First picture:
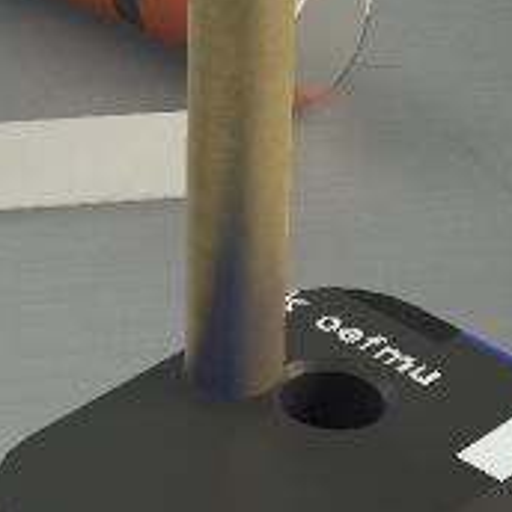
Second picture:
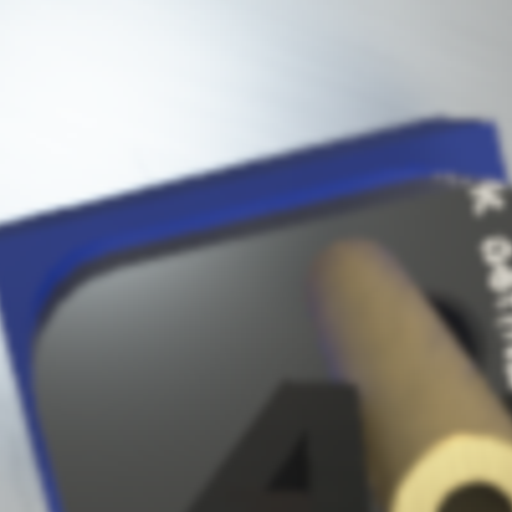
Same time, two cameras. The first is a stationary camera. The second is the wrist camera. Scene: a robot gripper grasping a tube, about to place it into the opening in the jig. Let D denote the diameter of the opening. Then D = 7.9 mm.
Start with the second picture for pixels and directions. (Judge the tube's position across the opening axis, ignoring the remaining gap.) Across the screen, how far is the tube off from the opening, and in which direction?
6 mm to the left
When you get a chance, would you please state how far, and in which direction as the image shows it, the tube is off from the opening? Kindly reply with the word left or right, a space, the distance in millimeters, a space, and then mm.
left 6 mm
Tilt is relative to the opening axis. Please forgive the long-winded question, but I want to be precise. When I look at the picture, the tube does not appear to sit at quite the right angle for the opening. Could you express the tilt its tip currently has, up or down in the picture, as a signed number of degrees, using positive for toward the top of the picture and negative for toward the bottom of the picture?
+3°
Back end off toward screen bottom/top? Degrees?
Toward screen bottom, 3°
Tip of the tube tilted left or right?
Right
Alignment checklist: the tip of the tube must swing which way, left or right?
left
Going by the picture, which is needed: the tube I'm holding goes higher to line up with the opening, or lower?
lower
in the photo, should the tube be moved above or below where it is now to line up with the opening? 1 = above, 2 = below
2
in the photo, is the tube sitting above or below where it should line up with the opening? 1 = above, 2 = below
1
